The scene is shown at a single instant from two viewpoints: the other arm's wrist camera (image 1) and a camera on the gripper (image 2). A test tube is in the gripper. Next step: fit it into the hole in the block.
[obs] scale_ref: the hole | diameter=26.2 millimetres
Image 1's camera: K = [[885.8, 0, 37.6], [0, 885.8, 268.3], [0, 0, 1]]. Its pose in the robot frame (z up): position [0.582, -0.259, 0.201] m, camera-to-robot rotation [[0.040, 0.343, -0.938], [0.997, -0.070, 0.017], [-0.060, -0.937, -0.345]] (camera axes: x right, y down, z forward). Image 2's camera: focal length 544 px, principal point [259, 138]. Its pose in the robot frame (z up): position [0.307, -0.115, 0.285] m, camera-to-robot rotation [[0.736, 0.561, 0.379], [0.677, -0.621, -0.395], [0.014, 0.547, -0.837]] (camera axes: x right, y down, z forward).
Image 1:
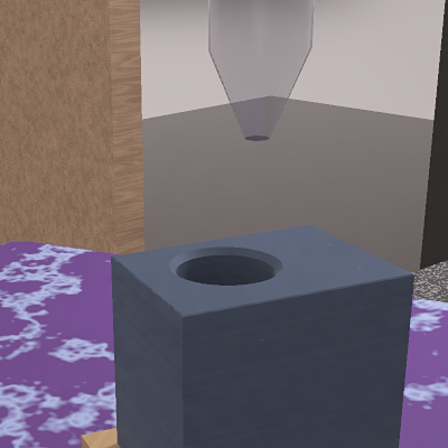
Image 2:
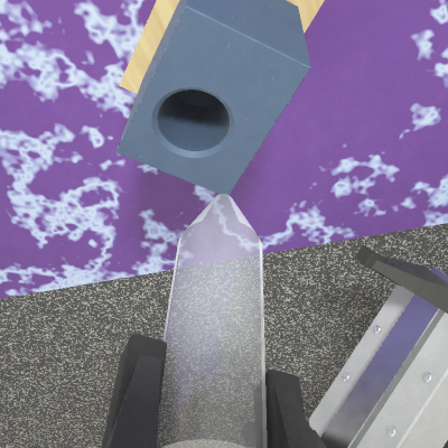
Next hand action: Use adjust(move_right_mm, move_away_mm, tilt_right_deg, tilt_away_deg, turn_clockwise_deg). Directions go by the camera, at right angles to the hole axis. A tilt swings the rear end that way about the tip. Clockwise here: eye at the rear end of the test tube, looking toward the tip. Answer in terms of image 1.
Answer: adjust(-7.3, 11.2, 0, 0, 0)
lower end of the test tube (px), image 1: [257, 138]
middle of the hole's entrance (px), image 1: [225, 265]
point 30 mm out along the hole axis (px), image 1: [226, 155]
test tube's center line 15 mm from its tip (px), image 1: [258, 74]
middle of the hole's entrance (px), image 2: [193, 124]
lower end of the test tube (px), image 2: [223, 201]
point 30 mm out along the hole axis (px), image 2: [184, 174]
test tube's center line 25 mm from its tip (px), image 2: [219, 260]
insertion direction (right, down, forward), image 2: [-0.01, -0.55, 0.84]
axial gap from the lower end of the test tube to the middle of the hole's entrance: 36.7 mm
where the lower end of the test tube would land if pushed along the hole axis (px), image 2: [227, 136]
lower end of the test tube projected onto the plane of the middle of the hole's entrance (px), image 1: [253, 280]
